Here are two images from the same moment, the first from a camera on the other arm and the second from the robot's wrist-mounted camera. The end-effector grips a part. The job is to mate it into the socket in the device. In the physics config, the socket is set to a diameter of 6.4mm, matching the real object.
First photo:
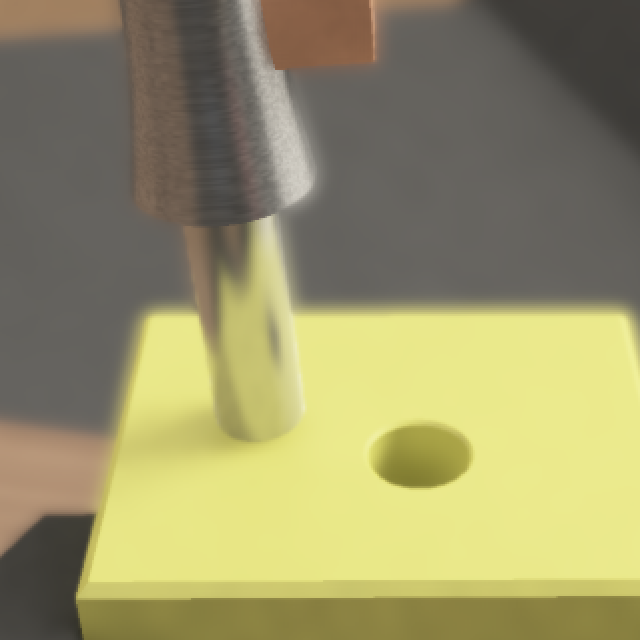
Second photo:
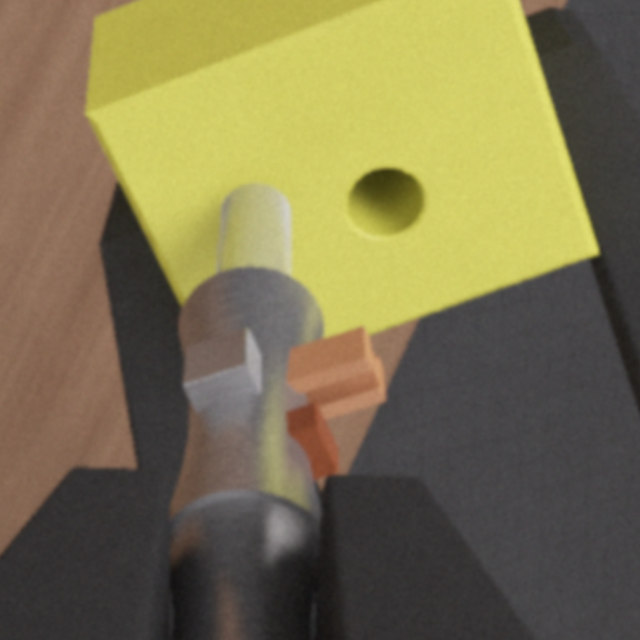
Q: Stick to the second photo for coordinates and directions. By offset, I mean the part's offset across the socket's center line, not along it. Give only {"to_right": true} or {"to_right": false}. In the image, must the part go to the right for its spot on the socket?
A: {"to_right": true}
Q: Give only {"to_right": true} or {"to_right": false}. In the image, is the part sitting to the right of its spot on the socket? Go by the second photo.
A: {"to_right": false}
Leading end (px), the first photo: (260, 415)
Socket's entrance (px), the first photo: (419, 453)
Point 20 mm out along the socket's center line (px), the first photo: (423, 163)
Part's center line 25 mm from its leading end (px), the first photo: (203, 43)
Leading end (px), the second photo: (255, 212)
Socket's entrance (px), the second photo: (385, 204)
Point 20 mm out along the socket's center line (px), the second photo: (415, 336)
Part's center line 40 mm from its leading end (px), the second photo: (245, 538)
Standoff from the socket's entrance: 0.3 mm
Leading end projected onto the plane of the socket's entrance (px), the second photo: (255, 210)
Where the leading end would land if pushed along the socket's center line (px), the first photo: (260, 418)
